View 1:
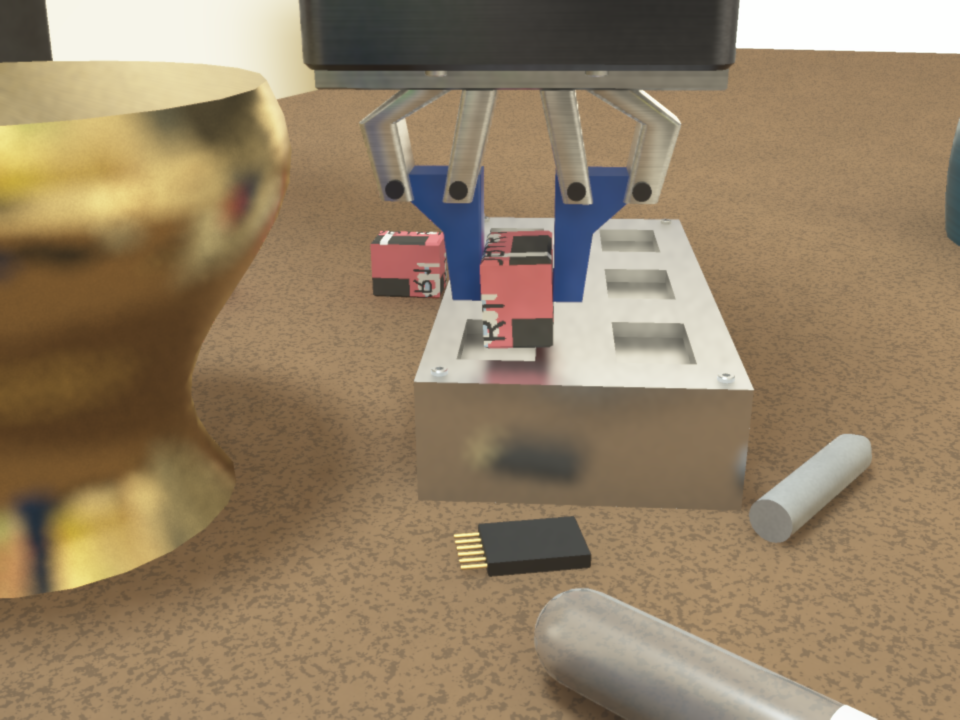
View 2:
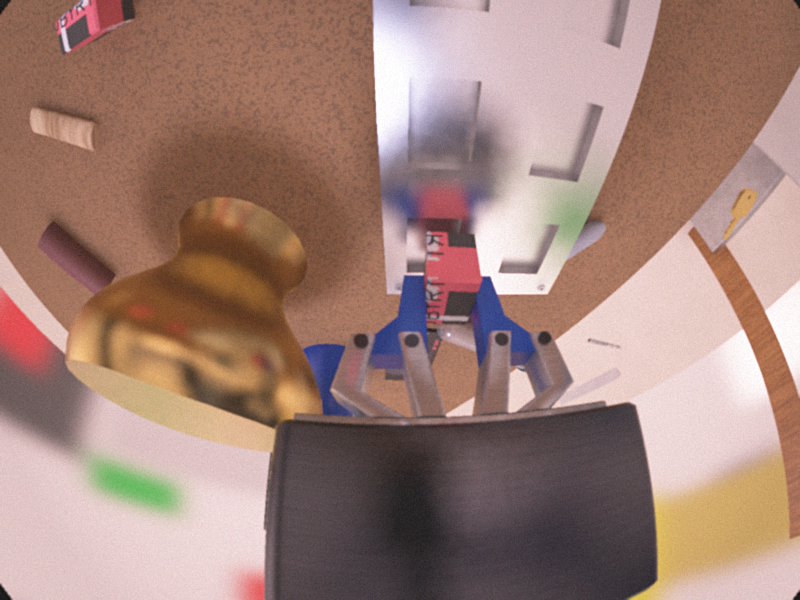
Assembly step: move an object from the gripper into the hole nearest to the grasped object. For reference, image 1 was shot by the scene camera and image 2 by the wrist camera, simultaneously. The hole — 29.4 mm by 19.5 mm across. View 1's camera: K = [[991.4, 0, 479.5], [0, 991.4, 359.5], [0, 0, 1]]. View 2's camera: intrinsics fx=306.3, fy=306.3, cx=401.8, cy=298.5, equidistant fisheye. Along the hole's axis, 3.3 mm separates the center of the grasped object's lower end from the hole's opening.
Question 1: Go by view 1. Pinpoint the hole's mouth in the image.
[499, 338]
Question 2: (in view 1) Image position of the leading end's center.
[520, 329]
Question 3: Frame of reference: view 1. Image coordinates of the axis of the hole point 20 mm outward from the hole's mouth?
[499, 265]
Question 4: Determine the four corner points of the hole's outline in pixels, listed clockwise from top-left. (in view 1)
[466, 319], [537, 320], [534, 360], [456, 359]
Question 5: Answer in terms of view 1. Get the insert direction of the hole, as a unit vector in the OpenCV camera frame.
[0.01, 0.93, 0.38]
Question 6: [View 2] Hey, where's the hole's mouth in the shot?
[431, 247]
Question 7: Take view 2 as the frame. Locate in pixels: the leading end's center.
[446, 256]
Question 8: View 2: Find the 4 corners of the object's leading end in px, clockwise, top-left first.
[429, 231], [471, 234], [461, 278], [425, 276]
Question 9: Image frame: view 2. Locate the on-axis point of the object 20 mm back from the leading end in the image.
[449, 299]
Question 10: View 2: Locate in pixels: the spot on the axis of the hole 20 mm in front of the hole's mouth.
[435, 288]
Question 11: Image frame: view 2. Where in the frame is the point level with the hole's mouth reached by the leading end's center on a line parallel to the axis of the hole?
[446, 250]
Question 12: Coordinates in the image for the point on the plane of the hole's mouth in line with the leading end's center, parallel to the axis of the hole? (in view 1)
[520, 341]
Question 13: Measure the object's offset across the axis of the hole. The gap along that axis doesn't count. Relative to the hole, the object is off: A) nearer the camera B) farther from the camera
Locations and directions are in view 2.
B
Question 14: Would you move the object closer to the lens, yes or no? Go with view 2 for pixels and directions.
Yes
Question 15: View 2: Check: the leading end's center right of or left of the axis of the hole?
right
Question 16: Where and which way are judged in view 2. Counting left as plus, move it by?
5 mm
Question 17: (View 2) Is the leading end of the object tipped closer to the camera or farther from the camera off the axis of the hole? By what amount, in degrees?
closer, 1°
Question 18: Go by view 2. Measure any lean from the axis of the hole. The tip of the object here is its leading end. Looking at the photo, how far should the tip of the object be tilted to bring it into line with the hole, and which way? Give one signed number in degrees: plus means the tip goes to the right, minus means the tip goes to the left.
-3°
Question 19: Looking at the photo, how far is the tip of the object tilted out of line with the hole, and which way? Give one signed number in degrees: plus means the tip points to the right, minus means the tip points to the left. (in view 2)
3°
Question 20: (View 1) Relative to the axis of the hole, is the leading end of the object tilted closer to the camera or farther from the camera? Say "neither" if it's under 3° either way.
neither
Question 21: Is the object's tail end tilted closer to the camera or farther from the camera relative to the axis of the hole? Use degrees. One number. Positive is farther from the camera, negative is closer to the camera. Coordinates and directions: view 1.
-1
